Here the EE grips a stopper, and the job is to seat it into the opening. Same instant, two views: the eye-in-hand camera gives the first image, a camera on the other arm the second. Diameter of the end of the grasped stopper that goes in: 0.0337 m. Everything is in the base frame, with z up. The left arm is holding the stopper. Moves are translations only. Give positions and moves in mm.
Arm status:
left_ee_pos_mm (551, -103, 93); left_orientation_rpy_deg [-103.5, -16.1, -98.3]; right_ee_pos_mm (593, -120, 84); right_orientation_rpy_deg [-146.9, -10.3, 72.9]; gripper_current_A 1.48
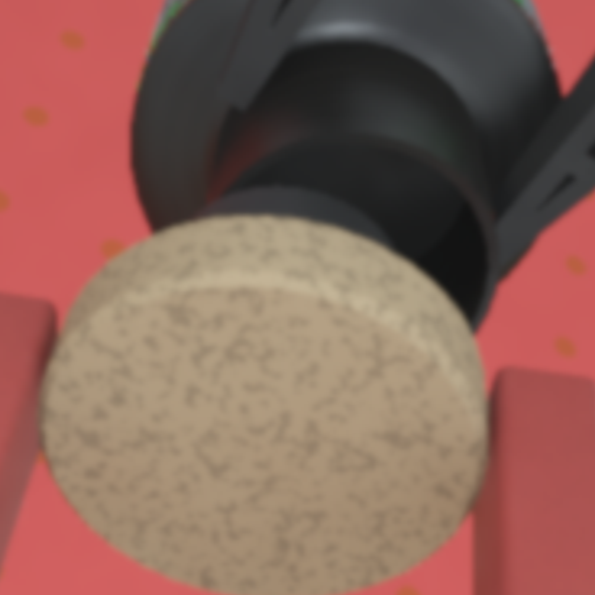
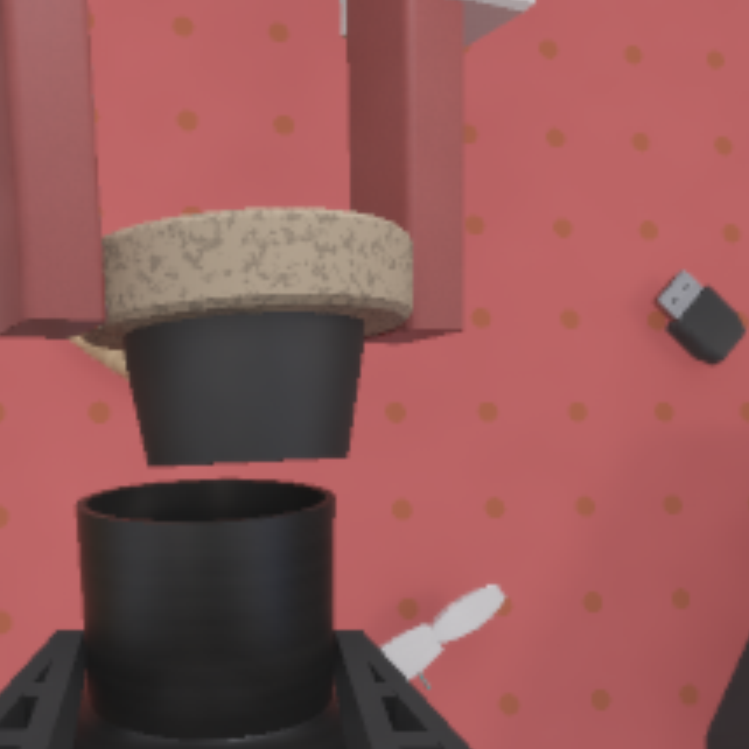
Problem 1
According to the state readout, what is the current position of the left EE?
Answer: (551, -103, 93)
